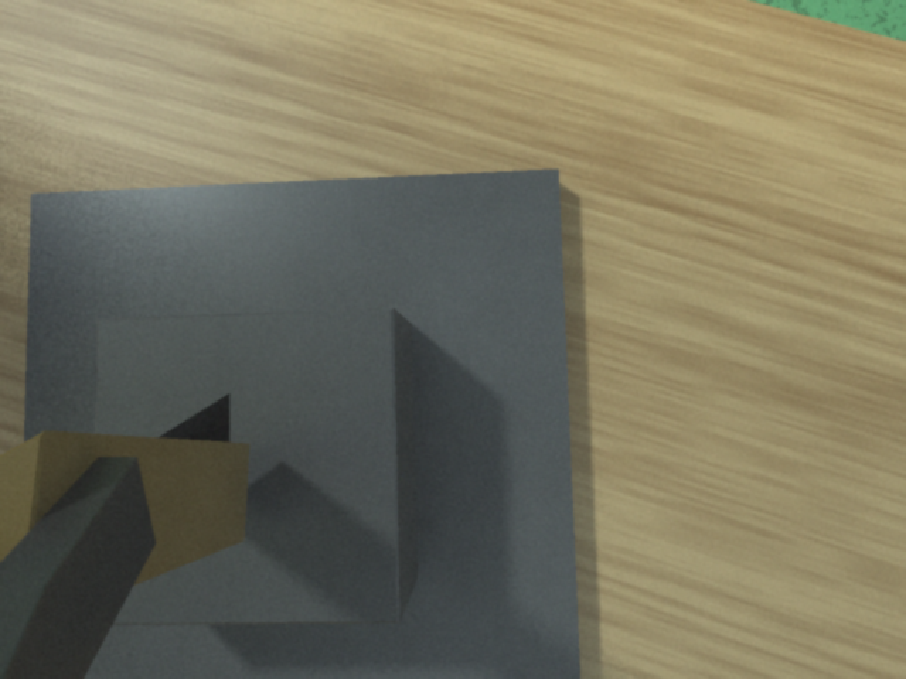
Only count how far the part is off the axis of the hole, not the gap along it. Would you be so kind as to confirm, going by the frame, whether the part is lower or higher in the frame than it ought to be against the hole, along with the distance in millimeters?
Lower, 15.6 mm
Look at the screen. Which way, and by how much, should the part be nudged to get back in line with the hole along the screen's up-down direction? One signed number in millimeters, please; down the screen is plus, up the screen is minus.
-15.6 mm
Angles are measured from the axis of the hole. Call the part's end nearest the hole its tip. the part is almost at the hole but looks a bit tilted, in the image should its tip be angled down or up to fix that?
its tip should be angled up.
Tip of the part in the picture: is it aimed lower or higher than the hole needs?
lower
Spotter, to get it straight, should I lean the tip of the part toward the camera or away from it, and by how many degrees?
Toward the camera, 4.7°
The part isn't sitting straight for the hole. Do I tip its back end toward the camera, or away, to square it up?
Away
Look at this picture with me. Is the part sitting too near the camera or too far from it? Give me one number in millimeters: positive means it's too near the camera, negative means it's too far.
+6.2 mm
